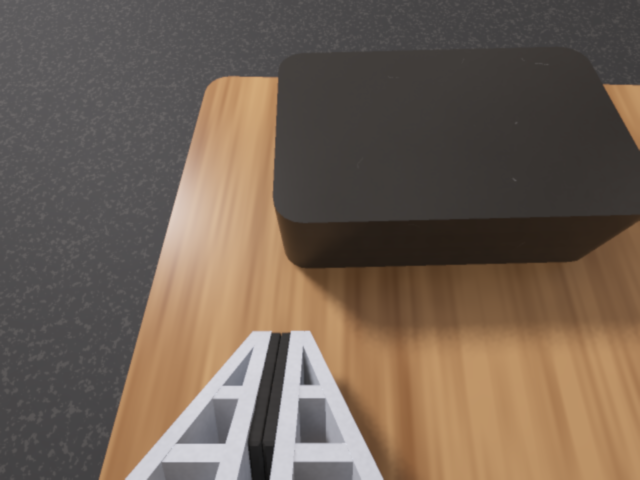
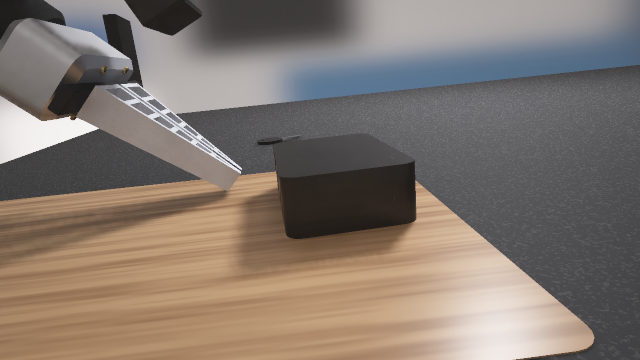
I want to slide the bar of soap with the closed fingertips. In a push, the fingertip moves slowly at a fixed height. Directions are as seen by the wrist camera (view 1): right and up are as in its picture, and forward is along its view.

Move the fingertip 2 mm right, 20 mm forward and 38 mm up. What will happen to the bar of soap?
It slides, and turns clockwise by about 15° (seen from above).

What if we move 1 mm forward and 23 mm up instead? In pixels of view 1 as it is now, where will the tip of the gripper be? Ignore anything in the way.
[283, 259]

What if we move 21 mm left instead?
[197, 354]

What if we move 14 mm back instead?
[275, 376]
